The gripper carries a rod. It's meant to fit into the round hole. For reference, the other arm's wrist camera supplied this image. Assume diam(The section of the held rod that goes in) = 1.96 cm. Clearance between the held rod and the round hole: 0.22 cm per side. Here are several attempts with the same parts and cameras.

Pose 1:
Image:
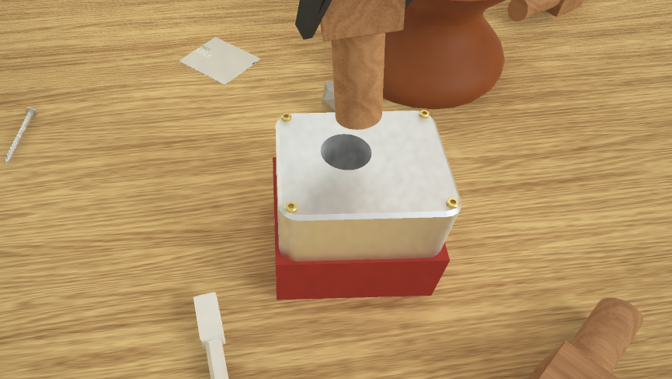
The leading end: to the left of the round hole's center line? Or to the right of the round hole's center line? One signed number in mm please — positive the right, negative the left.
3.0
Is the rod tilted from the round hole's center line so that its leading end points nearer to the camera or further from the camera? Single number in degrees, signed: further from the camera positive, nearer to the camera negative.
-2.0
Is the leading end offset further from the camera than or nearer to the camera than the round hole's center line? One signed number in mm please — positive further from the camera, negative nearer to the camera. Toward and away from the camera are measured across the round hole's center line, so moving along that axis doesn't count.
-3.2
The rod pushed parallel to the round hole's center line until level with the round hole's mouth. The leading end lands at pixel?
[351, 157]

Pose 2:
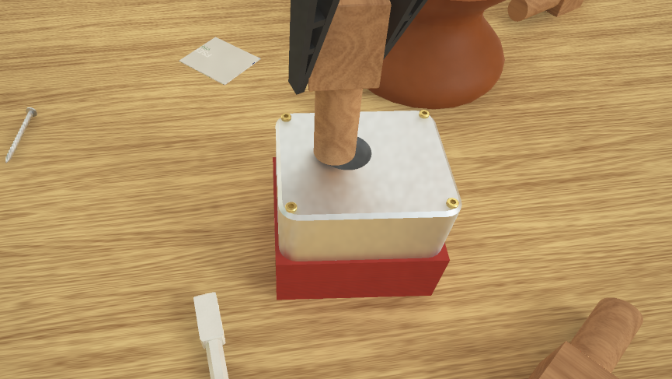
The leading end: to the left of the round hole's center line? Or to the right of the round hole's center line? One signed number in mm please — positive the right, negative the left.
-5.4
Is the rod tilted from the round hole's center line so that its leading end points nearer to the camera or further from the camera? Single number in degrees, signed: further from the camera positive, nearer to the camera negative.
-2.7
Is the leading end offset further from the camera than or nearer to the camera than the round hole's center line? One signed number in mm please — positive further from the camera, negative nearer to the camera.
-1.4
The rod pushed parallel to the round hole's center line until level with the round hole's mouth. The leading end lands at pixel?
[334, 152]

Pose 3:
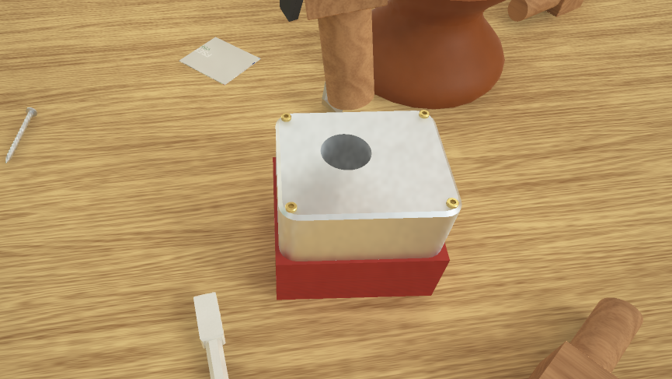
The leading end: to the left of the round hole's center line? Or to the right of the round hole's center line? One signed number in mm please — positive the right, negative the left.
-1.5
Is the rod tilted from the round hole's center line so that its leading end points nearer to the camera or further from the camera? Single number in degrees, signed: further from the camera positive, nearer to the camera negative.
-1.2
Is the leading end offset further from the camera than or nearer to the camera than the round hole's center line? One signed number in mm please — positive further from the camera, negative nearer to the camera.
2.0
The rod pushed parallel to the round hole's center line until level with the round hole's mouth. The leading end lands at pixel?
[343, 148]

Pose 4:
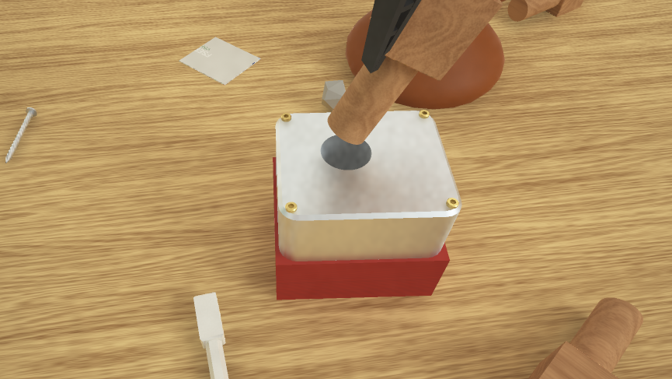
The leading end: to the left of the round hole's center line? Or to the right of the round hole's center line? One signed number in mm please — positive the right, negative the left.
-1.4
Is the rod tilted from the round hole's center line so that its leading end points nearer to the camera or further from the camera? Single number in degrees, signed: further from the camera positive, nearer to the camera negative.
-9.9
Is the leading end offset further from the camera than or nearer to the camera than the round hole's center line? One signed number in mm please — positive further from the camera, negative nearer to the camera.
1.7
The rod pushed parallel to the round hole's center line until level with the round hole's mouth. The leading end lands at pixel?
[343, 148]

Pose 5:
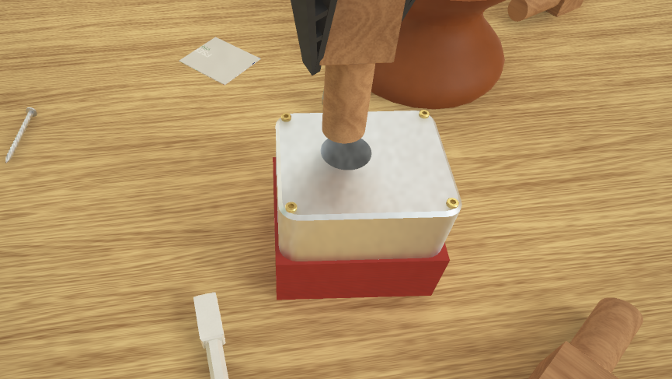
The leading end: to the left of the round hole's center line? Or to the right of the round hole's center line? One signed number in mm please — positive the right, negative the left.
-2.7
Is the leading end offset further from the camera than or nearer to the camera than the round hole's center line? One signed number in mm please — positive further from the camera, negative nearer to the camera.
1.8
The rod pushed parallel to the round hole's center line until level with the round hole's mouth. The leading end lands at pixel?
[340, 148]

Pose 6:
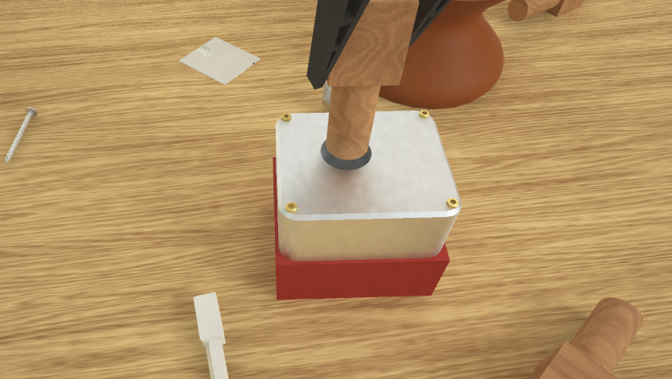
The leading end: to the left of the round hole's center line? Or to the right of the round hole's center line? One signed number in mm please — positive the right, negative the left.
0.0
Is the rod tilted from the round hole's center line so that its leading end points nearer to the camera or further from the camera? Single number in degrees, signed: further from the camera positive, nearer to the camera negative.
0.0
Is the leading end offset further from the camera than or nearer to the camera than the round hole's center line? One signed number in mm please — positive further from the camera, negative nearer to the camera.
0.0
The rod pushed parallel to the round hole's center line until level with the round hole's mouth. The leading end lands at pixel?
[346, 151]

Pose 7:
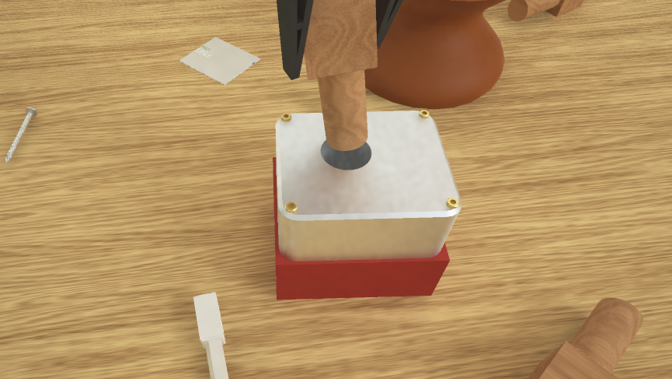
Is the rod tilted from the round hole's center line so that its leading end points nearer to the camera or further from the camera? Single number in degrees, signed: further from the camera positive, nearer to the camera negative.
-1.5
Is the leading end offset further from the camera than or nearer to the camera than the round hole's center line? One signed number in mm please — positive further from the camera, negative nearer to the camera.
5.8
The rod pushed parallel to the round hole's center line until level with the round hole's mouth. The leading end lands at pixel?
[346, 142]

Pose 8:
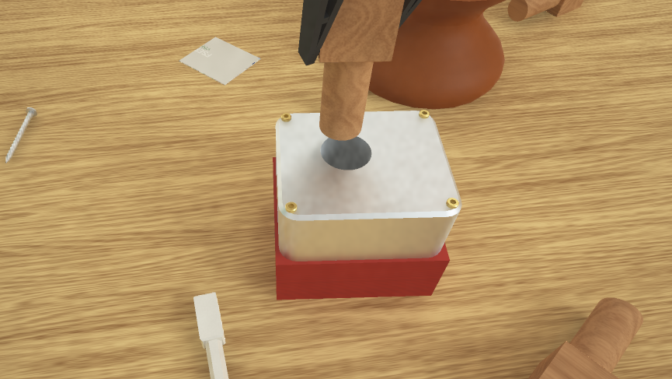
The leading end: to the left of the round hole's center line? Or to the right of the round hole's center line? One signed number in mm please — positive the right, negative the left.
-4.2
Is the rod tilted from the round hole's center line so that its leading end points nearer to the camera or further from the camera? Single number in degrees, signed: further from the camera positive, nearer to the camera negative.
0.0
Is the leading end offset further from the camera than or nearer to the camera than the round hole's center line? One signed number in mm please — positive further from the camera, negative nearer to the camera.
5.2
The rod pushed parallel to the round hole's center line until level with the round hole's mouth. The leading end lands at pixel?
[338, 142]
